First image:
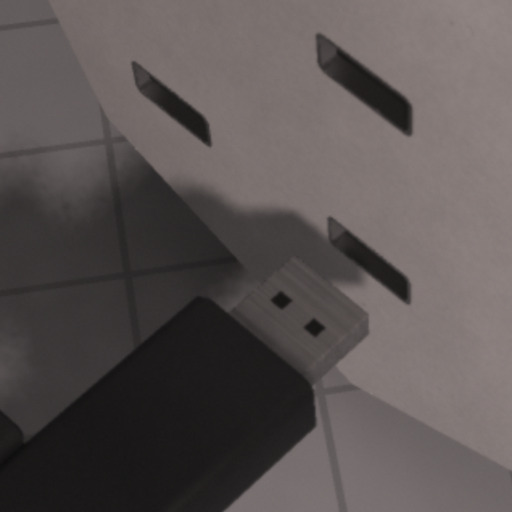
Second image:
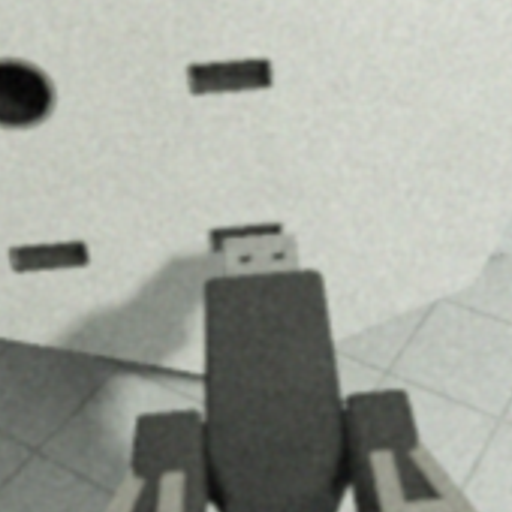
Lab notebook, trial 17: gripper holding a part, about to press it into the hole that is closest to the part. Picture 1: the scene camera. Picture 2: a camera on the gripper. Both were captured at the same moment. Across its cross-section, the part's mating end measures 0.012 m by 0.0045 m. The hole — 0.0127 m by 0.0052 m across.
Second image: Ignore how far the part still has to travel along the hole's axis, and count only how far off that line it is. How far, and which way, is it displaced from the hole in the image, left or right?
2.5 mm right
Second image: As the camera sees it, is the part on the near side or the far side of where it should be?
the near side
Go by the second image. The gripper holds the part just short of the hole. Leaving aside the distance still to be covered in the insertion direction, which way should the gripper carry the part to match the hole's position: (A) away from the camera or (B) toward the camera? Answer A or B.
A
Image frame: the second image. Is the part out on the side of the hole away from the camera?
No
